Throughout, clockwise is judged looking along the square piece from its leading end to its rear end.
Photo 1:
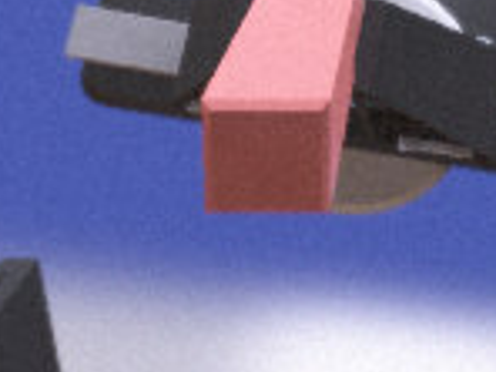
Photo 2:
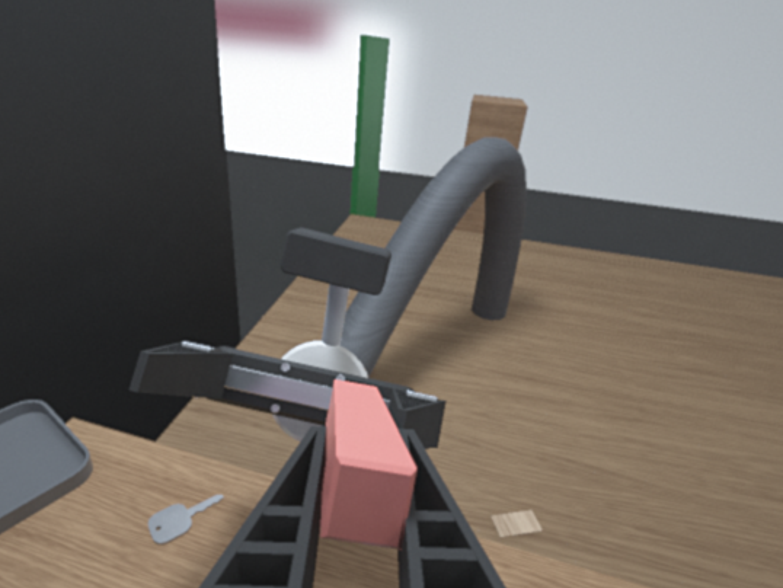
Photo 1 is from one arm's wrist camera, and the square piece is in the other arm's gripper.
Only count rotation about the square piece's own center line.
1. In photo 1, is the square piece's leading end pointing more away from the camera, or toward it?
toward
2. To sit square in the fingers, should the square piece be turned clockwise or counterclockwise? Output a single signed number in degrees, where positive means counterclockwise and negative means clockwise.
-9
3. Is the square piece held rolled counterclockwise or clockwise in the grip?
counterclockwise
